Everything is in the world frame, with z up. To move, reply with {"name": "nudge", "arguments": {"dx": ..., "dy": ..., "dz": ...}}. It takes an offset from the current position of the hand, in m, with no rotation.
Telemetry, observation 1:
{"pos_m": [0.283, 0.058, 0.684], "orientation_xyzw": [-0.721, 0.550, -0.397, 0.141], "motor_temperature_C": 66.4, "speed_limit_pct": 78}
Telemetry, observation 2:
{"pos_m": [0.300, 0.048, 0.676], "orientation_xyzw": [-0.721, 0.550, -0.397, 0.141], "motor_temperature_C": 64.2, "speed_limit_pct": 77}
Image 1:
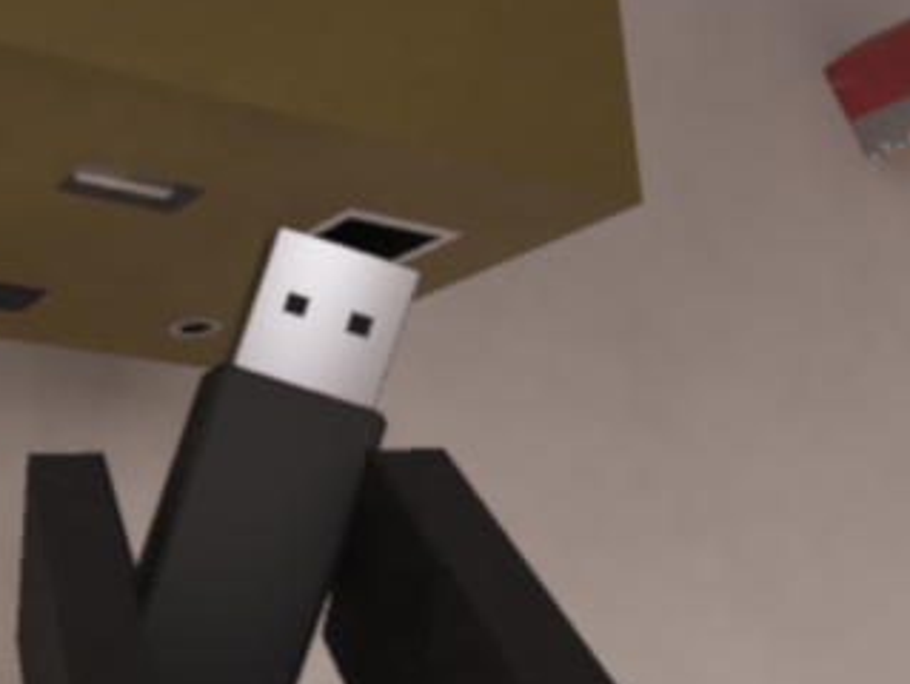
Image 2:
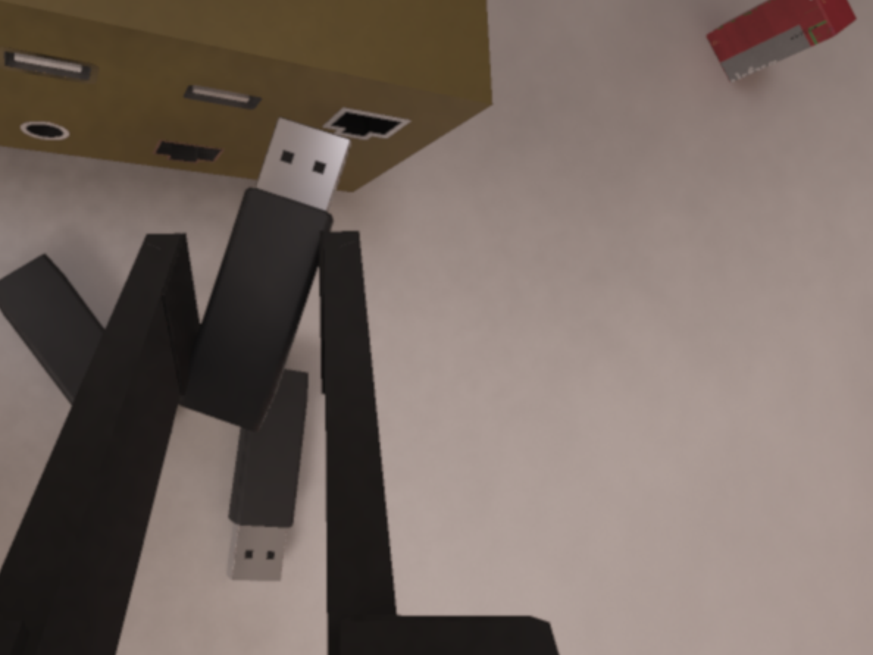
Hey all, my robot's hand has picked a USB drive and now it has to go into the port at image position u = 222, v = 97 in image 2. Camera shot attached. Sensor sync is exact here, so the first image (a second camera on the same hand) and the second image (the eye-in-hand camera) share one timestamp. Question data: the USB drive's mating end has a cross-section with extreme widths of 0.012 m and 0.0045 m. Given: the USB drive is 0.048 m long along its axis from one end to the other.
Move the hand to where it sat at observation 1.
{"name": "nudge", "arguments": {"dx": -0.017, "dy": 0.010, "dz": 0.008}}
